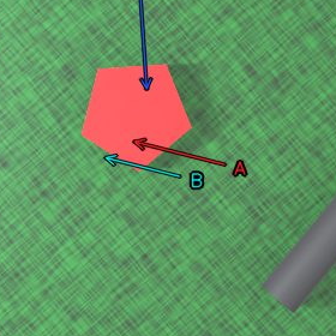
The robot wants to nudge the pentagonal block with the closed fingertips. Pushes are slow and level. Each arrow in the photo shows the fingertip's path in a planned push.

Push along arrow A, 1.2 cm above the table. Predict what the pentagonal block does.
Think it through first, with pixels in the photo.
The push goes from (224, 164) to (134, 141).
In the photo, it goes mostly left.
The center of mass is at (134, 112).
The push's line passes below the center of mass.
Pushing left, below the center of mass, turns it clockwise.
Answer: It slides, and turns clockwise by about 25° (seen from above).
